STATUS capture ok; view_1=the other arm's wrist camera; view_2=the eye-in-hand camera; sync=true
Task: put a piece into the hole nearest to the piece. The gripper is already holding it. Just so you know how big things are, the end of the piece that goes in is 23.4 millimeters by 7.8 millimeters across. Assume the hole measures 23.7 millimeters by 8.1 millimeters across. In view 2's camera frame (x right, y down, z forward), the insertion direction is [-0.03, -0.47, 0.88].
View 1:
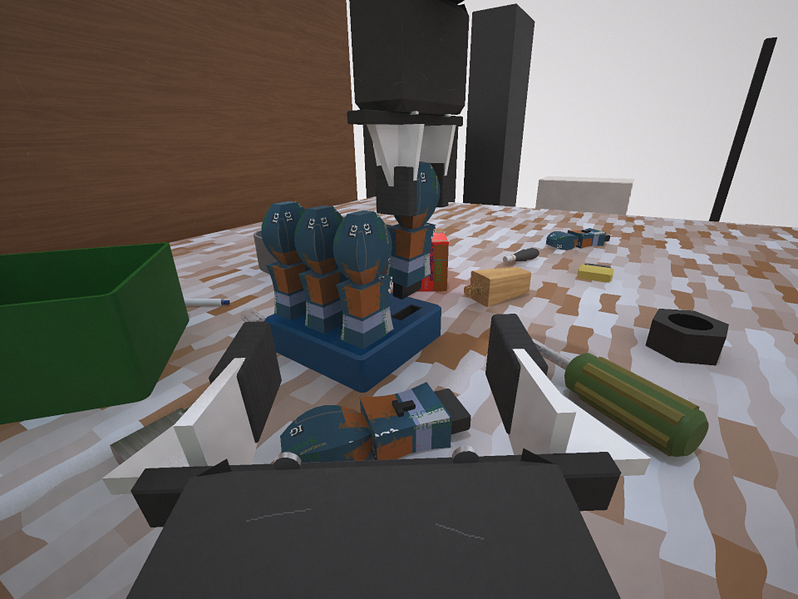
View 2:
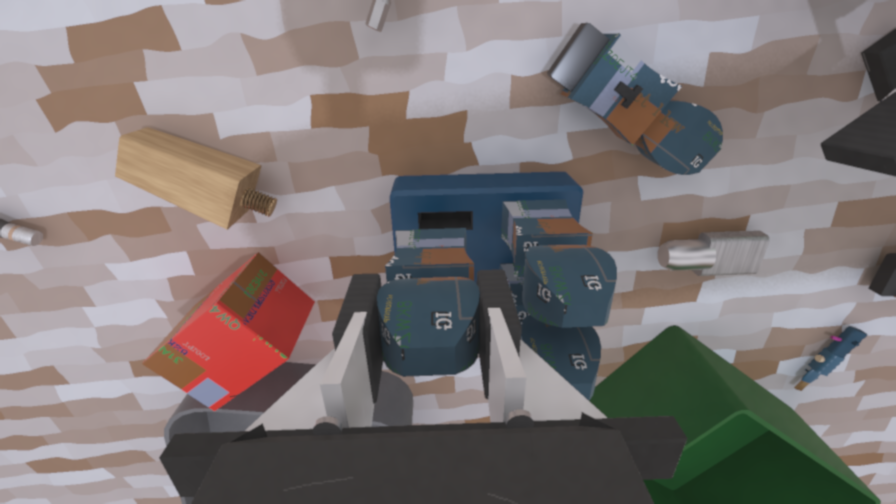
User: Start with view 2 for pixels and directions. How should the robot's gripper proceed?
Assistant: Swing the piece's rear end 6 degrees further from the camera, pivoting on its tip. Move the piece 6 mm to the right and 4 mm nearer to the camera. Then guide it straight in.
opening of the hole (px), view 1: (406, 312)
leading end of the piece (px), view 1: (407, 292)
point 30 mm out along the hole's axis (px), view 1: (406, 270)
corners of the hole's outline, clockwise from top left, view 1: (391, 316), (411, 305), (420, 307), (400, 319)
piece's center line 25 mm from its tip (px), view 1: (409, 259)
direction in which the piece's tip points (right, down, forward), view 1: [-0.06, 0.89, 0.45]
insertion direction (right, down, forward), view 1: [0.02, 0.92, 0.39]
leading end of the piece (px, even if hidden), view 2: (431, 239)
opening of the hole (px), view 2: (445, 221)
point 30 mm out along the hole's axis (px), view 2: (447, 251)
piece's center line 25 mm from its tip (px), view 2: (431, 262)
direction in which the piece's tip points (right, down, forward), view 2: [-0.03, -0.37, 0.93]
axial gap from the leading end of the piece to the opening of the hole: 11 mm
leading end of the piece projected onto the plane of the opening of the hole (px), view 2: (432, 229)
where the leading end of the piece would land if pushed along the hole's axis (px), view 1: (407, 307)
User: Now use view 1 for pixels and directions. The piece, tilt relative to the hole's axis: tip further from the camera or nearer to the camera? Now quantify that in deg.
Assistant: 4 degrees further
